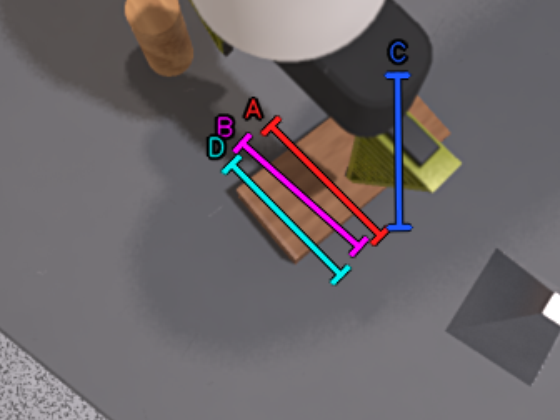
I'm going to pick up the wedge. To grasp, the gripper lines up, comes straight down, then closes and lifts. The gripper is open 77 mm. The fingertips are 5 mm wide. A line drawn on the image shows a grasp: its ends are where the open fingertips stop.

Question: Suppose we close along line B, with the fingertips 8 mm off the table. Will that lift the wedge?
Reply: Yes.
